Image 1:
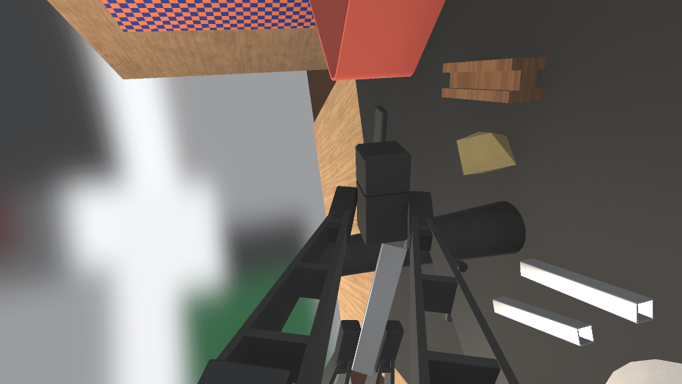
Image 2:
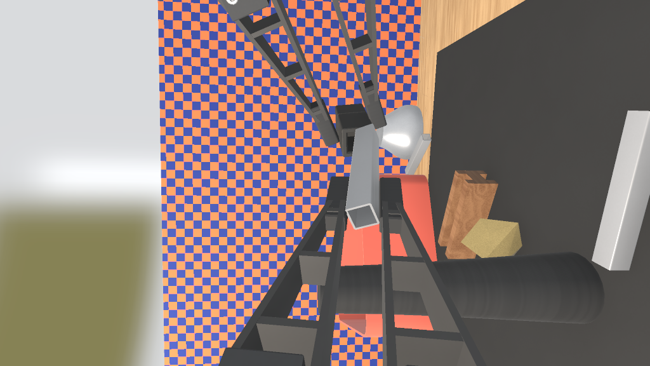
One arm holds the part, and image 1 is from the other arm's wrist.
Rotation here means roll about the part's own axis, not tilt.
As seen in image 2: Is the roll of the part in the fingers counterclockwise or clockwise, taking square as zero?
counterclockwise

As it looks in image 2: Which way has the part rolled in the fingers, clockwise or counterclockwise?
counterclockwise

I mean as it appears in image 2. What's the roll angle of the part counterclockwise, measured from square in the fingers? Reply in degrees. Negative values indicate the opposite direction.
21
